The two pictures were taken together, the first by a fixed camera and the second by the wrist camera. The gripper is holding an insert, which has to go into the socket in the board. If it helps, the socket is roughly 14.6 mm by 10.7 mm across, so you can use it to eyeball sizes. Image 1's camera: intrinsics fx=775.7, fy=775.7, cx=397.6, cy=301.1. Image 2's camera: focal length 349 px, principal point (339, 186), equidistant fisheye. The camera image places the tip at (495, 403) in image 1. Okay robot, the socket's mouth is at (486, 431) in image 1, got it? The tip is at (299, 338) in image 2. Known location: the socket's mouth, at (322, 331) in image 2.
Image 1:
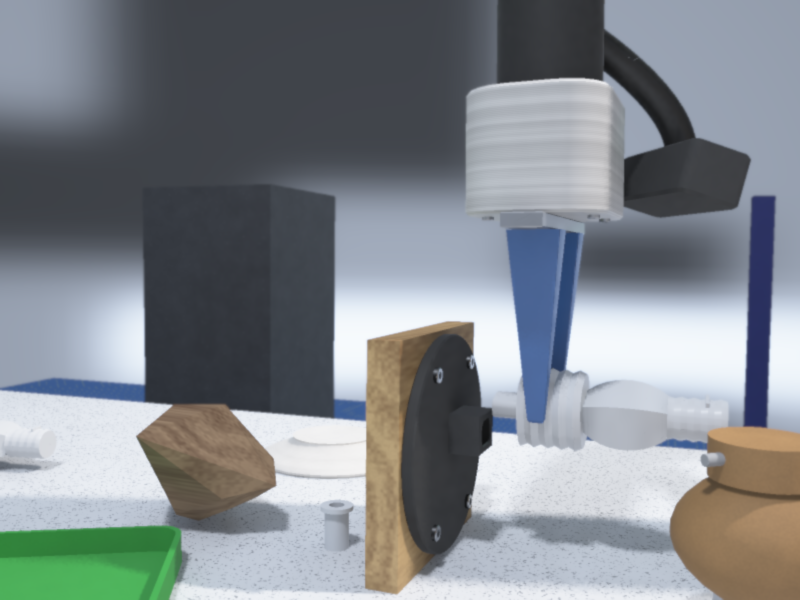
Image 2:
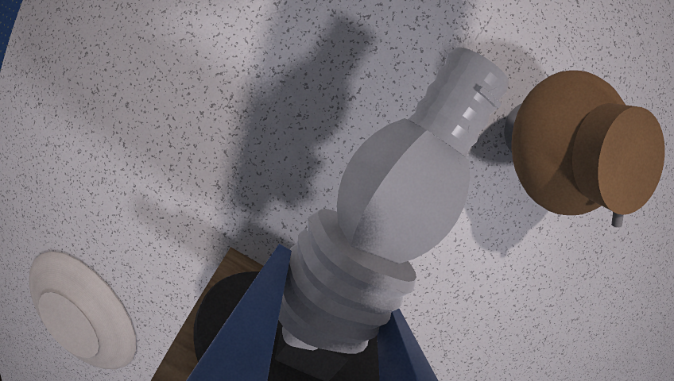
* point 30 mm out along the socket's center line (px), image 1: (554, 438)
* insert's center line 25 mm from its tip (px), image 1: (550, 408)
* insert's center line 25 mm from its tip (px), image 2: (339, 283)
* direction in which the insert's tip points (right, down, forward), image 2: [-0.51, 0.83, 0.22]
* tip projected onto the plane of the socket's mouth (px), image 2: (297, 341)
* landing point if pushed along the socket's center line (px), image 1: (492, 403)

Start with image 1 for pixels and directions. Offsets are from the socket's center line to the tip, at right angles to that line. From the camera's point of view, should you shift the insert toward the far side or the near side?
The near side

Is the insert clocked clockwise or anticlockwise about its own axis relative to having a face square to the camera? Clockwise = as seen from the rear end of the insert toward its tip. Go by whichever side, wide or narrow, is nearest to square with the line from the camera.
anticlockwise

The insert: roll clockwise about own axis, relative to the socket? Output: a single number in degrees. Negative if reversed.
-18

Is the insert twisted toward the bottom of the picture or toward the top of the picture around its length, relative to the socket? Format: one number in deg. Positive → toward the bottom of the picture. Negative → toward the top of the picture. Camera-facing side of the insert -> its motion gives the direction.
18

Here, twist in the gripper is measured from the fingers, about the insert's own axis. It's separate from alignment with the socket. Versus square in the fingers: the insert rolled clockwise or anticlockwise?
anticlockwise

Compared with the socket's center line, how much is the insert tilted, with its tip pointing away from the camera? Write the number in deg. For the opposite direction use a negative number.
-1

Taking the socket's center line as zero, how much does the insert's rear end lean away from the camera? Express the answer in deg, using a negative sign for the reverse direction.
1

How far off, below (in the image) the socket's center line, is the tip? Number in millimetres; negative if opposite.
-12.8

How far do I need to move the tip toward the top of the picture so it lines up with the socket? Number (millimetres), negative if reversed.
-12.8
